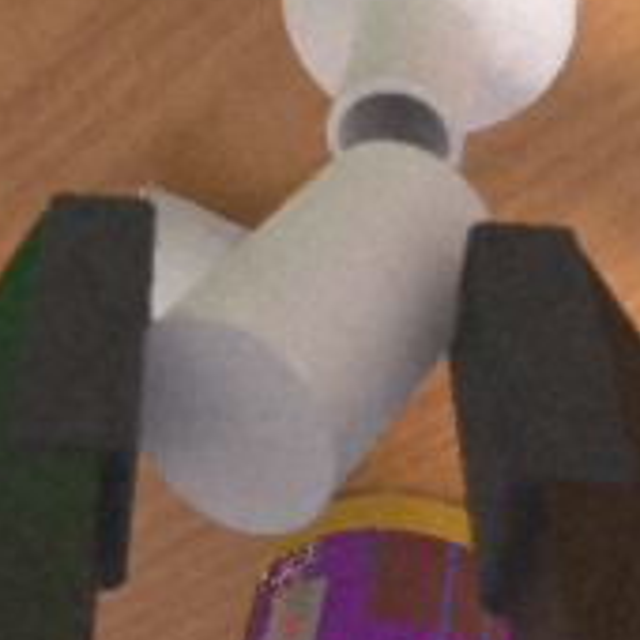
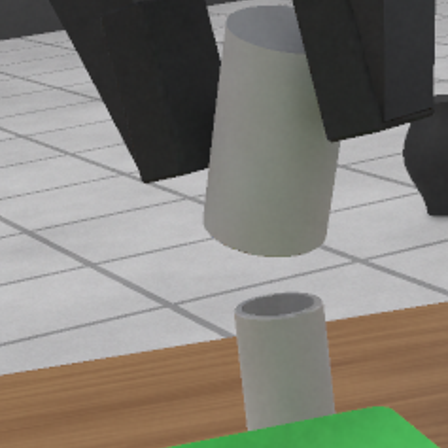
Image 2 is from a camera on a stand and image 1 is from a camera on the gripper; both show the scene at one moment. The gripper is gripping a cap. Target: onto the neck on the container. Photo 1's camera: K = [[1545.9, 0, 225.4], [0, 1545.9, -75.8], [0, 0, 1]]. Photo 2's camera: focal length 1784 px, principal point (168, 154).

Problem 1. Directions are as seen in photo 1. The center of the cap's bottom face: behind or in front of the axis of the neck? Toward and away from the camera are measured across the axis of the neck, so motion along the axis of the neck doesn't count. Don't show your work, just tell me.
behind

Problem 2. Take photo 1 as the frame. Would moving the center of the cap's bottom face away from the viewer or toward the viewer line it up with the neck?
toward

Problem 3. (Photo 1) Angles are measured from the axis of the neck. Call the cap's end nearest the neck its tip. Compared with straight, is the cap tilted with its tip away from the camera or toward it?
It's tilted with its tip away from the camera.

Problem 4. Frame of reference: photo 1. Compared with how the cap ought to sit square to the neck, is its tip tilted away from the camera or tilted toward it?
Away from the camera

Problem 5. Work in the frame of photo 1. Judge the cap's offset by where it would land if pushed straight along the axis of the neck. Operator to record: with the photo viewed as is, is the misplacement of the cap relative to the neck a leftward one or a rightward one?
Rightward

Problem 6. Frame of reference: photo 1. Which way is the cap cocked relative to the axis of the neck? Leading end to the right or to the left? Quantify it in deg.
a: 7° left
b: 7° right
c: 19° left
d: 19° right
d

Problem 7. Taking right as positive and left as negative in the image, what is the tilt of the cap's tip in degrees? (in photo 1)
19°
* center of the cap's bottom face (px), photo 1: (405, 233)
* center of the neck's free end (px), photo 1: (393, 140)
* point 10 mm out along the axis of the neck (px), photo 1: (378, 201)
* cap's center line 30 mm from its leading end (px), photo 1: (230, 420)
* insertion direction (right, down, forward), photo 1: [0.23, -0.42, 0.88]
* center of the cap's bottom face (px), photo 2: (264, 228)
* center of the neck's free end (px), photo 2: (278, 304)
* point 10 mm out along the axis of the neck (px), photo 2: (270, 236)
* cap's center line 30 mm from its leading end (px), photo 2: (290, 33)
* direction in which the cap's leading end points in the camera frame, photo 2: [-0.10, 0.90, 0.42]
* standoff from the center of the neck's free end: 10 mm
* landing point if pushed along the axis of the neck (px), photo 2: (272, 298)
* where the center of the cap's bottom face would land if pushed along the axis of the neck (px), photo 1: (419, 166)
